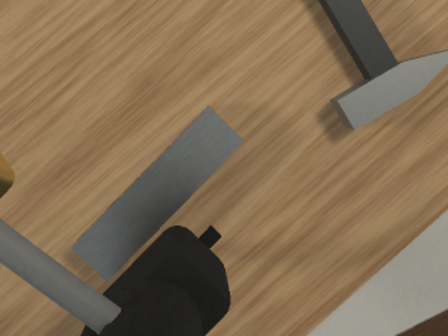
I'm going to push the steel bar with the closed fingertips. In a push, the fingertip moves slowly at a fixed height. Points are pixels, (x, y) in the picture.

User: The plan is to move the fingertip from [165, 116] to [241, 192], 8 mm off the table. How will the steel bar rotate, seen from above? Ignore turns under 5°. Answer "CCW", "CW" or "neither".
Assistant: CW
